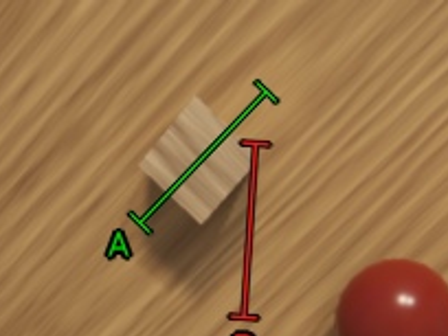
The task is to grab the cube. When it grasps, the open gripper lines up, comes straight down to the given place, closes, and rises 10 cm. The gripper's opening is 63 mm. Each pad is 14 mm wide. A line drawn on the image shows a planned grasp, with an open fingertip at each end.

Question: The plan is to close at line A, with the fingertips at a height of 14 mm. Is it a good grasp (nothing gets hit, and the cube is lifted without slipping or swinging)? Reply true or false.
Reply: true
